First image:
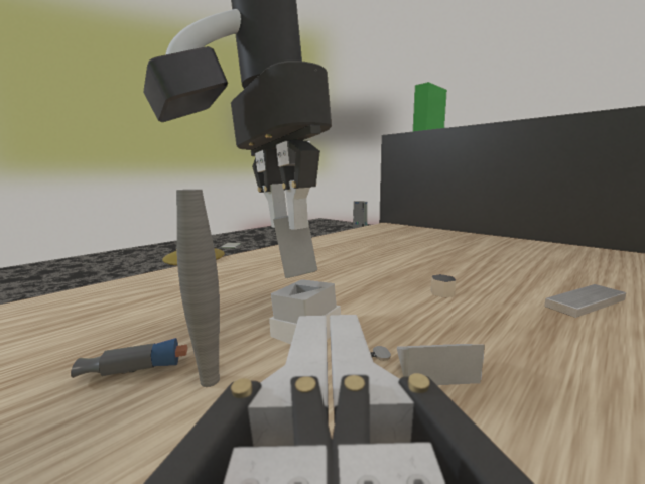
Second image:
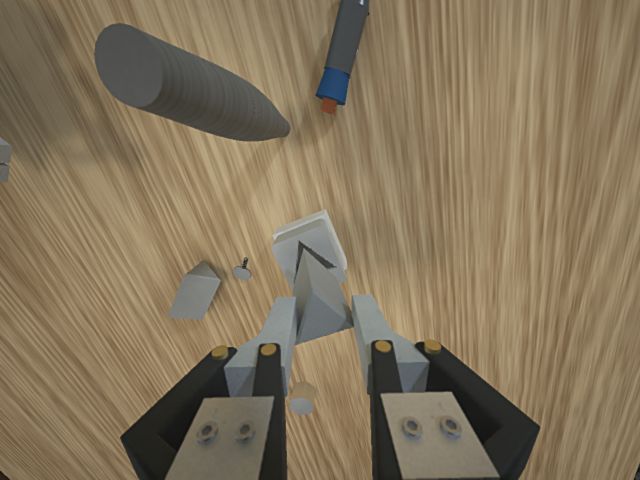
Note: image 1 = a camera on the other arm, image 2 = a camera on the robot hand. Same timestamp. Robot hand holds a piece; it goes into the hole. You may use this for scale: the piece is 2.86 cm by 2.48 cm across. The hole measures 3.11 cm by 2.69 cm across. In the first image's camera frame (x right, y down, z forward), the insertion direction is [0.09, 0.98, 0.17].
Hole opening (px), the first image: [303, 288]
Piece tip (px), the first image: [300, 274]
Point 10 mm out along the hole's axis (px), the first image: [302, 277]
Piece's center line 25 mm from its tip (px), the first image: [294, 245]
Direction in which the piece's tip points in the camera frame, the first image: [0.19, 0.98, 0.08]
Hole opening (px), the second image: [309, 264]
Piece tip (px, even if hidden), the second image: [310, 271]
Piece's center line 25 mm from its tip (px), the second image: [315, 290]
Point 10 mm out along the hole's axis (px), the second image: [308, 270]
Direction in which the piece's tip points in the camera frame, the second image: [-0.13, -0.28, 0.95]
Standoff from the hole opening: 13.1 mm
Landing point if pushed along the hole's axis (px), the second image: [311, 262]
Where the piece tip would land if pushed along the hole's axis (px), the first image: [301, 288]

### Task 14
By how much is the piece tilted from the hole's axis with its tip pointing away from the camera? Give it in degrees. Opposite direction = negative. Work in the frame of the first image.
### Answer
-5.6

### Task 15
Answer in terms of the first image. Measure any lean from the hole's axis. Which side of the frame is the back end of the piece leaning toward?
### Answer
Left

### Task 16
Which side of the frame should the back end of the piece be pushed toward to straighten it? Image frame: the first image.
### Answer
Right

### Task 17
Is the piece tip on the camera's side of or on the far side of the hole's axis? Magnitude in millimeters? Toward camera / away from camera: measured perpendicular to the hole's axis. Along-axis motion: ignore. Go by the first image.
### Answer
0.9 mm to the far side

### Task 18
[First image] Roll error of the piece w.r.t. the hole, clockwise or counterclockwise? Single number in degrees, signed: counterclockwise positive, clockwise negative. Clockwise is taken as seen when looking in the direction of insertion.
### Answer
-8.0

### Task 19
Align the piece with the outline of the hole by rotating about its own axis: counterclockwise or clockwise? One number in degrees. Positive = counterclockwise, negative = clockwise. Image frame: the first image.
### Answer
8.0

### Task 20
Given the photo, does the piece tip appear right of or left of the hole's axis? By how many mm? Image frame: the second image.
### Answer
1.3 mm right
